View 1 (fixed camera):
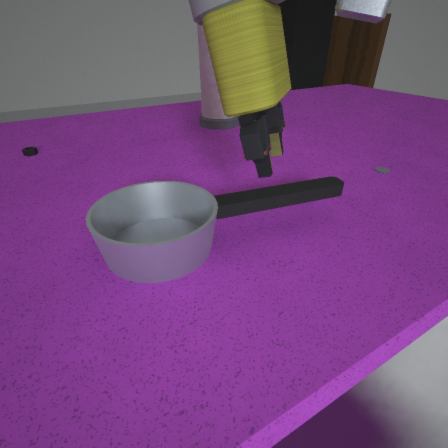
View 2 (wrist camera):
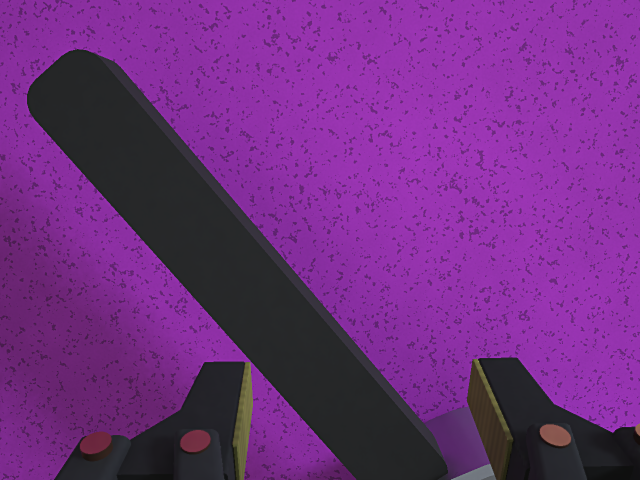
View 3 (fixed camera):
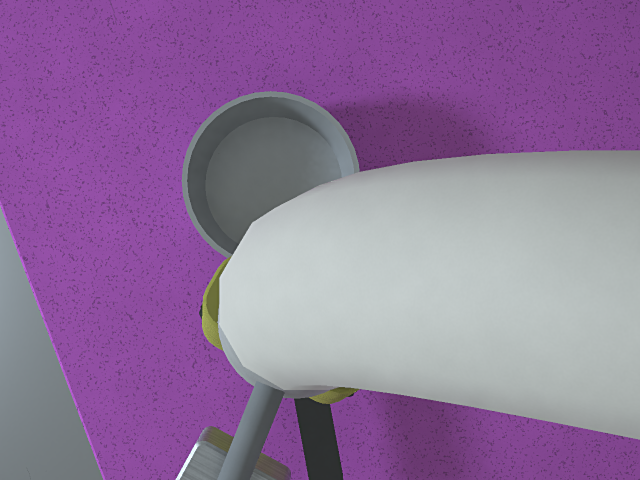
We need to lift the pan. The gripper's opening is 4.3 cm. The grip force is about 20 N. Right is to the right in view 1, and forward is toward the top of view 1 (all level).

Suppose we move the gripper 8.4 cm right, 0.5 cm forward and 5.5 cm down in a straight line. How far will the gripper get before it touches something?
About 6.4 cm
